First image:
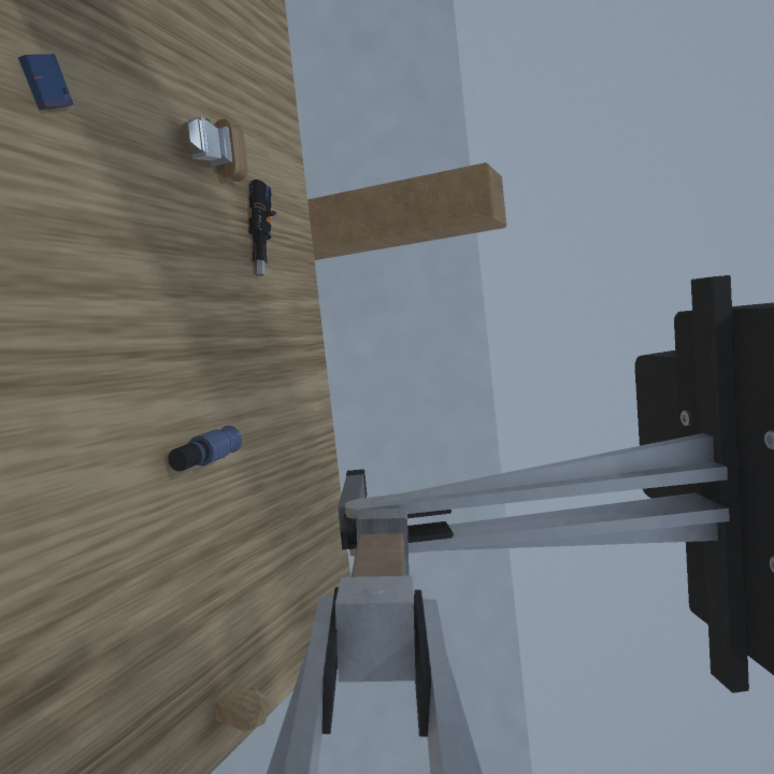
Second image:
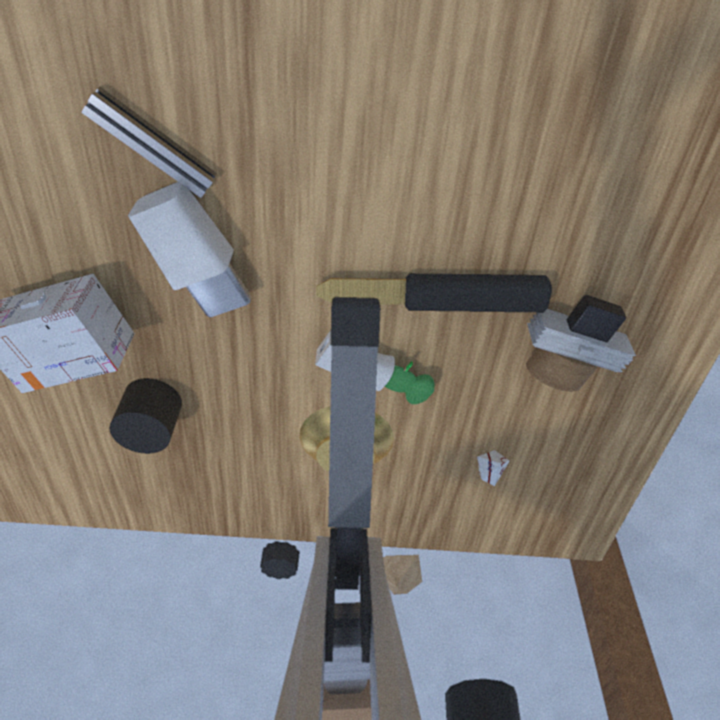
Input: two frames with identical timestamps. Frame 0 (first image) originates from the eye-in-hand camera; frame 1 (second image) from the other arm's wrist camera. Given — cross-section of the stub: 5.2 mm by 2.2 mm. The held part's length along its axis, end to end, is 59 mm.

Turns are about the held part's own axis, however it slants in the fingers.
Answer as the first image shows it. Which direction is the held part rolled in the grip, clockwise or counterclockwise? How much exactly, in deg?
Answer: 4.0 degrees counterclockwise
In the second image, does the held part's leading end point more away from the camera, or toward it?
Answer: Toward
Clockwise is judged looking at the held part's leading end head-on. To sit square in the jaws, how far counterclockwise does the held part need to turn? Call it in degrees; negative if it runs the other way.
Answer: 4.0
